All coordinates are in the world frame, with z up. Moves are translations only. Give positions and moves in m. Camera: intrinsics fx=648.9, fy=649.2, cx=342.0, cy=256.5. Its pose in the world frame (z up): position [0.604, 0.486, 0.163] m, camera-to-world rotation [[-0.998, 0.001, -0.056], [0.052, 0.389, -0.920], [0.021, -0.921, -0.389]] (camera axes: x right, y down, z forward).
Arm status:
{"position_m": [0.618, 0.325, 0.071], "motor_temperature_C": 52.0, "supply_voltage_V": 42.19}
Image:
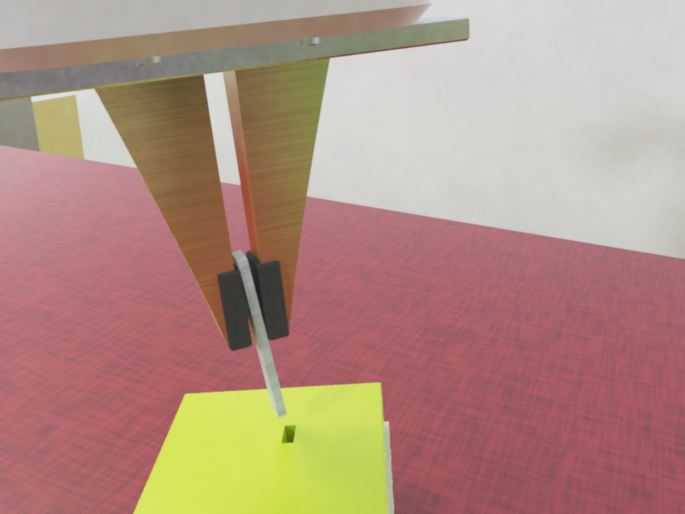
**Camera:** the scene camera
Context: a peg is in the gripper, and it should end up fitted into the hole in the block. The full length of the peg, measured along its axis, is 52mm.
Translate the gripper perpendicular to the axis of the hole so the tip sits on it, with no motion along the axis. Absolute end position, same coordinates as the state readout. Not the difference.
[0.616, 0.328, 0.071]
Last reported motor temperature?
52.0 C
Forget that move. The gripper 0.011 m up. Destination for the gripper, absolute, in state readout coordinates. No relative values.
[0.618, 0.325, 0.082]
